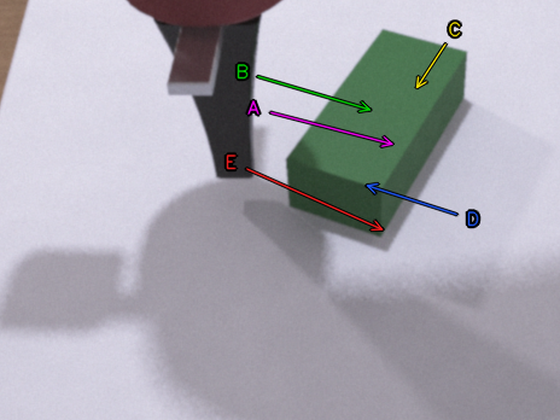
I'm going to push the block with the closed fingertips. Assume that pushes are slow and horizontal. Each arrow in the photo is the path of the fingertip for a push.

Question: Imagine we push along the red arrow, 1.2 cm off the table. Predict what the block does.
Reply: It slides, and turns counterclockwise by about 40° (seen from above).
